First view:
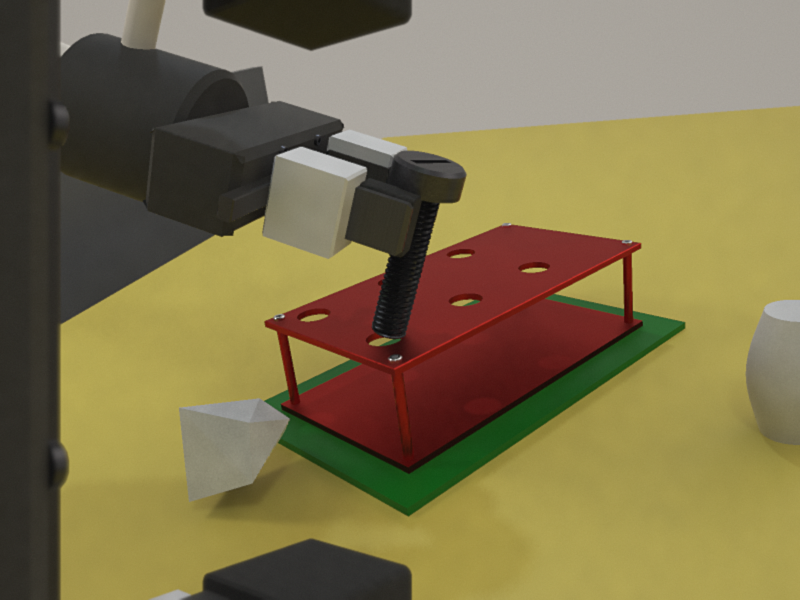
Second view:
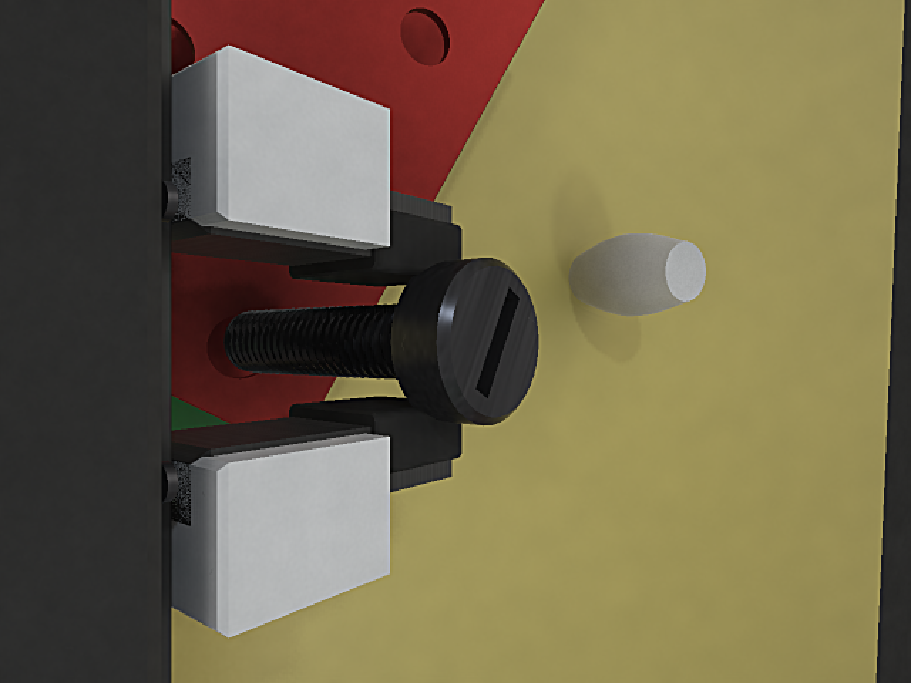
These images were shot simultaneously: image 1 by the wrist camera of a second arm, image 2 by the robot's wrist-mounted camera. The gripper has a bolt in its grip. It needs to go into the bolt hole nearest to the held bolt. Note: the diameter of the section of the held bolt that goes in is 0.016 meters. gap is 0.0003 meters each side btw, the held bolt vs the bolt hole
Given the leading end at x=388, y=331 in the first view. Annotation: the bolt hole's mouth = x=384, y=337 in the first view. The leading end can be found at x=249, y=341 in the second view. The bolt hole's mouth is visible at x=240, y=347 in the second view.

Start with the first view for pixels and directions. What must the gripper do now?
Tilt the bolt's rear end 20 deg left and 6 deg farther from the camera, pivoting on its leading end. Move the bolt 2.2 mm left and 0.8 mm closer to the camera. Then guide it straight in.
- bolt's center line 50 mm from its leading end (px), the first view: x=414, y=226
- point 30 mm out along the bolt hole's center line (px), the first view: x=375, y=273
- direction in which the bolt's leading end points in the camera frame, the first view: [-0.23, 0.89, 0.40]
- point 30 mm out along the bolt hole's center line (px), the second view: x=270, y=353
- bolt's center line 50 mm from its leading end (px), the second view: x=387, y=341
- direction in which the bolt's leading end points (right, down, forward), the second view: [-0.78, 0.00, 0.63]
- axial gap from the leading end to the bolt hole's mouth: 2.7 mm
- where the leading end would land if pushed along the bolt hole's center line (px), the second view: x=247, y=341
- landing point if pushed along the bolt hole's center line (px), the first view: x=389, y=336
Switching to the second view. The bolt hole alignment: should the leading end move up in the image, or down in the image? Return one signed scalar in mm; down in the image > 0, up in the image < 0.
1.5
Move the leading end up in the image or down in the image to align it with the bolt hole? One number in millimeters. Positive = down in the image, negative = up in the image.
1.5
